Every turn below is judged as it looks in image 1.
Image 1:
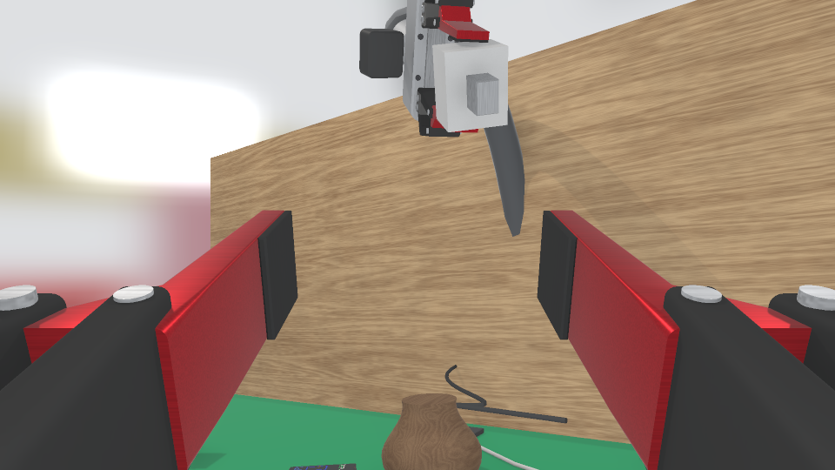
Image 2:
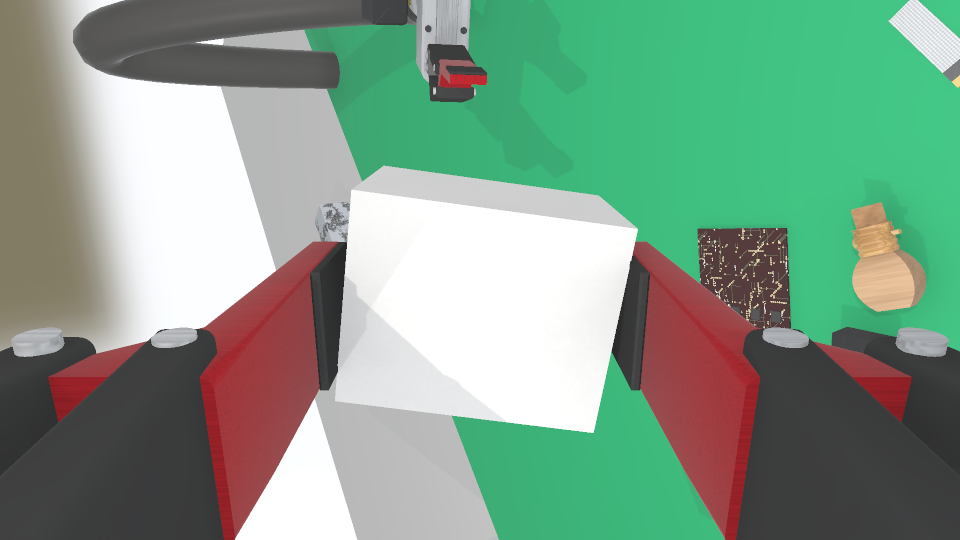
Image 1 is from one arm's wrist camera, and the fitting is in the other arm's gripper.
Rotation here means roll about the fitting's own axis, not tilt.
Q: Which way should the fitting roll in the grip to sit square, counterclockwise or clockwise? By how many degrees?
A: 8° clockwise

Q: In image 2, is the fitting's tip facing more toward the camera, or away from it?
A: Away
